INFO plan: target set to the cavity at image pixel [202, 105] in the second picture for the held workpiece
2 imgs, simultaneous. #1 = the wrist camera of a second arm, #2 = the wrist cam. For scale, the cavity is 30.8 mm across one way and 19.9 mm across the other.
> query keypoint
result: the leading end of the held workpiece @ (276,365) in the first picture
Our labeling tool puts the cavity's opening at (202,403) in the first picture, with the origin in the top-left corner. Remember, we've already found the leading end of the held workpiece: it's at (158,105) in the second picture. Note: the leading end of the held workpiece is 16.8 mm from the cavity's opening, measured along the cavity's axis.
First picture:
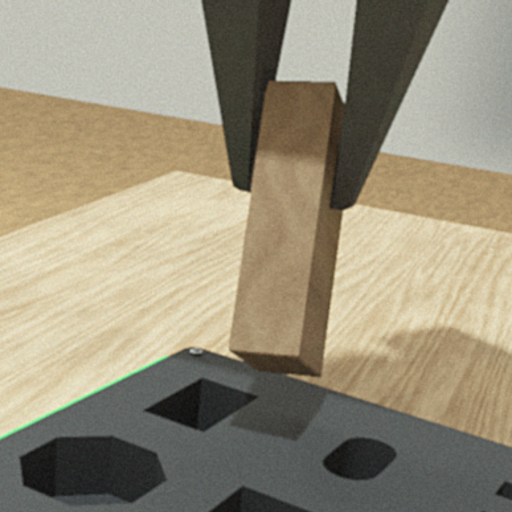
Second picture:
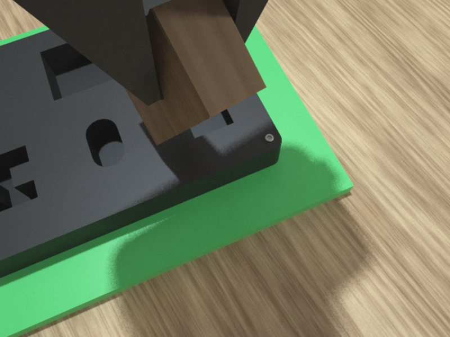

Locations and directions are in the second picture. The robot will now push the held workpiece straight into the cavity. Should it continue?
Not yet. Tilt the held workpiece's top 16° to the left and 27° away from the viewer, pivoting on its leading end. Turn it 10° clockwise, as seen from its top. Move the held workpiece 19 mm to the right and 6 mm away from the viewer. Then guide it straight in.
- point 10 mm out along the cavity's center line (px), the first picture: (205,370)
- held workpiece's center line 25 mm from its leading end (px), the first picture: (289,275)
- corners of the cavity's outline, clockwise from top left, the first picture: (141,410), (202,377), (259,396), (203,432)
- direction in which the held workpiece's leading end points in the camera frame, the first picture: [-0.14, 0.98, -0.14]
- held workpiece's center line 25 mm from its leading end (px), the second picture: (170,92)
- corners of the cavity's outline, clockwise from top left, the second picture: (172,88), (209,74), (234,122), (194,138)
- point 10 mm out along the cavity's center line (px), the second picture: (200,92)
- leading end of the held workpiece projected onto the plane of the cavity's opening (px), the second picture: (165,124)
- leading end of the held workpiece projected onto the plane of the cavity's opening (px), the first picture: (269,421)
